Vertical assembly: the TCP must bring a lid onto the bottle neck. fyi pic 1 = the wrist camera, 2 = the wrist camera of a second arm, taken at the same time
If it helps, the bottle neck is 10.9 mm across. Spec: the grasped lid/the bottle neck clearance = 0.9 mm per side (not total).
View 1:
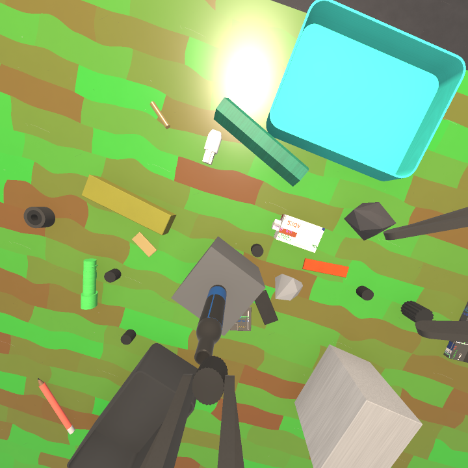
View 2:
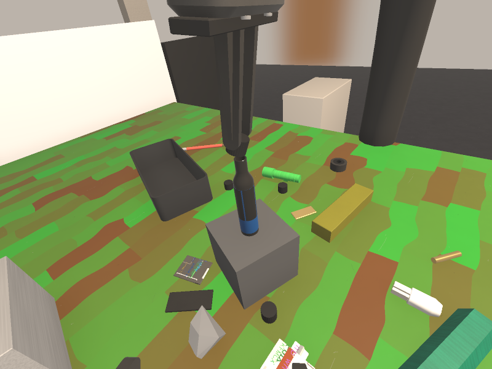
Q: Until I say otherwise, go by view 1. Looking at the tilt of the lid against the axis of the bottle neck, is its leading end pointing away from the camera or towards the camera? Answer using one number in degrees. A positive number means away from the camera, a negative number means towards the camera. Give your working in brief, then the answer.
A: If it were straight, the lid would be seen about 45° from end-on
It's seen about 28° from end-on
Its back end leans 45 - 28 = 17° towards the camera, so its leading end points away from the camera
Answer: 17

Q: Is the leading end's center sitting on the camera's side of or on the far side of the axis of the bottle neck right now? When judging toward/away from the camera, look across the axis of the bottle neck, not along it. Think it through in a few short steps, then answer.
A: View 1: leading end at (213, 371), bottle neck at (203, 357)
View 2: leading end at (235, 151), bottle neck at (240, 158)
Let g be the gap along the axis, d the offset away from view 1's camera, and s the offset to the right in view 1
s ≈ 7.6 mm
In view 1 it looks 5.3 mm out along the axis: 0.68 g + 0.73 d - 0.03 s = 5.3
In view 2 it looks -2.7 mm across the axis (right is positive): -0.8 d - 0.6 s = -2.7
Solving: g = 10.6 mm, d = -2.3 mm
Answer: camera's side

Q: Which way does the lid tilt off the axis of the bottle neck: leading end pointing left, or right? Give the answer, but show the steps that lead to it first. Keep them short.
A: Leading end at (213, 371)
10 mm back along its center line: (209, 382)
If it were straight, that would be at (210, 389)
The difference has a component of 3.0 px left
At about 1.97 px/mm, that's 3.0 / 1.97 = 1.5 mm
Its back end leans asin(1.5 / 10) = 9° that way, so its leading end points right
Answer: right

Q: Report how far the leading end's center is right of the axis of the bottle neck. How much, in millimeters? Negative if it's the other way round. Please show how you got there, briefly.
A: Leading end at (213, 371), bottle neck at (203, 357)
Gap along the axis ≈ 10.7 mm
Pushed straight on, it lands at (215, 356)
Its miss has a component of 12.3 px right
Scale that way ≈ 1.62 px/mm
Offset = 12.3 / 1.62 = 7.6 mm
Answer: 7.6
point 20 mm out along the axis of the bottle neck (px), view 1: (195, 389)
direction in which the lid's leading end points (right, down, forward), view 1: [0.11, 0.18, 0.98]
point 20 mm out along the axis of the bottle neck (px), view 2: (237, 136)
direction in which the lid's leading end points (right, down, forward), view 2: [-0.24, 0.77, 0.60]
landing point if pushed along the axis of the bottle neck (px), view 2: (237, 162)

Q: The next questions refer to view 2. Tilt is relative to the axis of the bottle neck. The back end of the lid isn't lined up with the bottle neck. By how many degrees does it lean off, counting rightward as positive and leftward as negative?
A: +19°

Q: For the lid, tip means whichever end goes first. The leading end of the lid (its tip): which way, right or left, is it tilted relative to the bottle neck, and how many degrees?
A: Left, 19°
